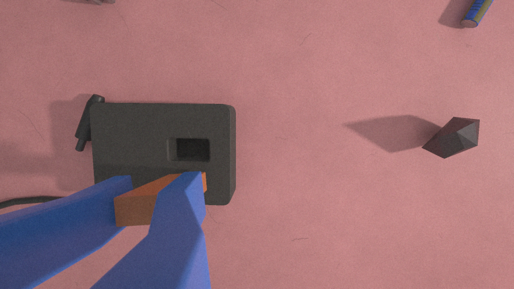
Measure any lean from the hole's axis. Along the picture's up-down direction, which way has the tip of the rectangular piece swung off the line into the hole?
Downward
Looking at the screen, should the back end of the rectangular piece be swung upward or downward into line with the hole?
downward
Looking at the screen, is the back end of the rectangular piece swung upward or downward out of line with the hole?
upward
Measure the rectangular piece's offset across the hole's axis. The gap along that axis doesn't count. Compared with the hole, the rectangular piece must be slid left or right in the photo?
Left
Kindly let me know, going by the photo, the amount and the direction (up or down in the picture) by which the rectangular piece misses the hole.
Down, 20 mm
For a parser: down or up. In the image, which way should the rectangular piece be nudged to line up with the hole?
up
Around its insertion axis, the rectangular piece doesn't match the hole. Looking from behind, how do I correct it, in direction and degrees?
Clockwise by 5°
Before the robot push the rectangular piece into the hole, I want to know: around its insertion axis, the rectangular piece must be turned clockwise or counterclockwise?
Clockwise
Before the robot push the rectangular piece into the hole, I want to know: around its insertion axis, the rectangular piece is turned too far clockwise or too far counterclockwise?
Too far counterclockwise
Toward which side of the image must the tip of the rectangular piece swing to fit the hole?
Right
